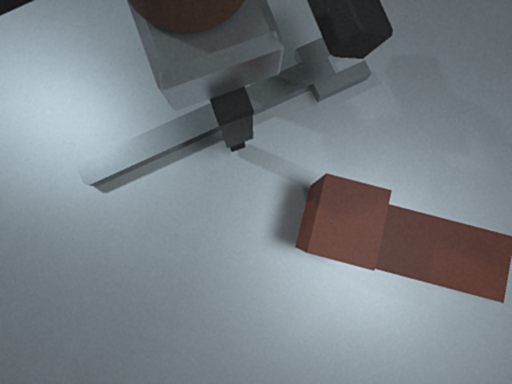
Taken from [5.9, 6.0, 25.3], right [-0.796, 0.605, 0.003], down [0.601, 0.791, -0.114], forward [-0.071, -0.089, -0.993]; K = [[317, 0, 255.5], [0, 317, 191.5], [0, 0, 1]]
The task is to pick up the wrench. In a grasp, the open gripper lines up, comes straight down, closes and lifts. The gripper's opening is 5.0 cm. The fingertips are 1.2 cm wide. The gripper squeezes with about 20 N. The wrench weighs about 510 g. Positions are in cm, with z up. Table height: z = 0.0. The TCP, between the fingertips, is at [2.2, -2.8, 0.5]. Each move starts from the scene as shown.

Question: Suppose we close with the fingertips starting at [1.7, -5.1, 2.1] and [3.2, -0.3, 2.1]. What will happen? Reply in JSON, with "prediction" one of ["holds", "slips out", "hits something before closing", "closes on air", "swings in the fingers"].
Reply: {"prediction": "closes on air"}

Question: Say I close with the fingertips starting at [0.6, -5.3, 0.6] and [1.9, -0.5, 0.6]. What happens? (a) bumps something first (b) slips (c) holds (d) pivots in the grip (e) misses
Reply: c

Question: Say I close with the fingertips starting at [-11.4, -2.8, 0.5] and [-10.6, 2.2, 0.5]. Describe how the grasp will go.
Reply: The fingers miss it, and close on air.

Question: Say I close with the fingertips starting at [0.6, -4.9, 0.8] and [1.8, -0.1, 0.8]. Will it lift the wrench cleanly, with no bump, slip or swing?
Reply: Yes

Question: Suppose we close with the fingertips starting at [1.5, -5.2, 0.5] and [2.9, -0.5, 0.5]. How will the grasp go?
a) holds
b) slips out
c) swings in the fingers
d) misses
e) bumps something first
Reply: a

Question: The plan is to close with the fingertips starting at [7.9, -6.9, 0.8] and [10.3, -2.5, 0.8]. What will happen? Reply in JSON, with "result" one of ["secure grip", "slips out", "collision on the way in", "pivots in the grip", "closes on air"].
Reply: {"result": "pivots in the grip"}
